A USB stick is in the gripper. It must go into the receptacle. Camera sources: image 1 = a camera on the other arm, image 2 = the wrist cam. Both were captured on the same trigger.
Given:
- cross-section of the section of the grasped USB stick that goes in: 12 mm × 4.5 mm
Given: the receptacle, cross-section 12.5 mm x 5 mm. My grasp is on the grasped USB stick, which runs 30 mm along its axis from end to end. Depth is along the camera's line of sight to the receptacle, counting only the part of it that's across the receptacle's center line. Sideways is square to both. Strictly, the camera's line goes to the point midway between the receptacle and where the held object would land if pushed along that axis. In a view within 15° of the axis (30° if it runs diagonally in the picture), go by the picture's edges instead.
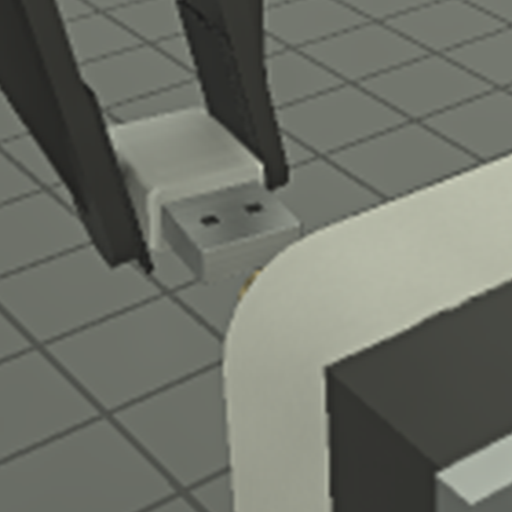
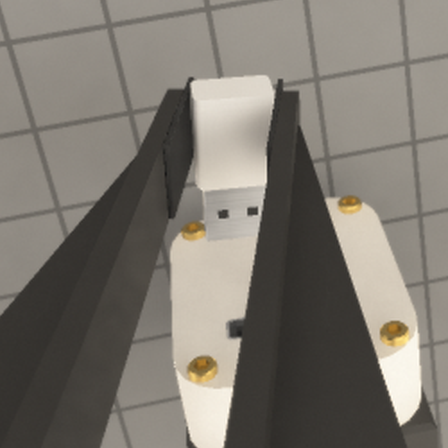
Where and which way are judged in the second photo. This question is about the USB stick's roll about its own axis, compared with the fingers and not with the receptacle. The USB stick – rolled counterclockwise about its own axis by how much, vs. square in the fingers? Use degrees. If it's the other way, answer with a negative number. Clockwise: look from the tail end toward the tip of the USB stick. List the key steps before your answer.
Across its tip, its midline runs from [205, 235] to [269, 228]
Square in the fingers, that would run from [205, 231] to [270, 232]
So it's rolled about 13° counterclockwise
Answer: 13
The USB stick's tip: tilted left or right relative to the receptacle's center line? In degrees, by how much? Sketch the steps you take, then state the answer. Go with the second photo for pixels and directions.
Tip at [237, 232]
20 mm back along its center line: [233, 137]
If it were straight, that would be at [222, 138]
The difference has a component of 11.1 px right
At about 5.73 px/mm, that's 11.1 / 5.73 = 1.9 mm
Its tail end leans asin(1.9 / 20) = 5° that way, so its tip points left
Answer: 5 degrees left
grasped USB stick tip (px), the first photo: [253, 254]
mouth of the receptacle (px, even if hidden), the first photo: [378, 341]
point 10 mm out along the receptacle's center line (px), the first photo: [325, 298]
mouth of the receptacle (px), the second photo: [260, 324]
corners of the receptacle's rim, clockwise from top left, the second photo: [228, 322], [290, 310], [293, 327], [229, 338]
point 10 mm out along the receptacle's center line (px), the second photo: [254, 283]
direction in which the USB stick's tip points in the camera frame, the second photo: [-0.01, 0.90, 0.44]
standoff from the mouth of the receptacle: 22.4 mm
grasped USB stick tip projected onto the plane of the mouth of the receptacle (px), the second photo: [252, 326]
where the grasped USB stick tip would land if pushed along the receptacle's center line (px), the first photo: [365, 347]
